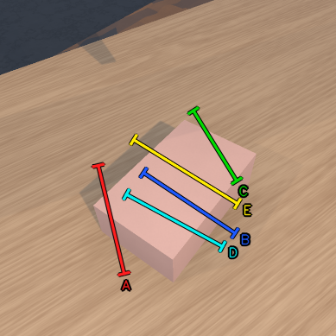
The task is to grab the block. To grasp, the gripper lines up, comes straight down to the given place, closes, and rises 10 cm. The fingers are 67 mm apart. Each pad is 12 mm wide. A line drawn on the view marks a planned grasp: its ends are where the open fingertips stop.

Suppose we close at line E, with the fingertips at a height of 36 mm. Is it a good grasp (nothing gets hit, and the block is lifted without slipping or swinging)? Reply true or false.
false
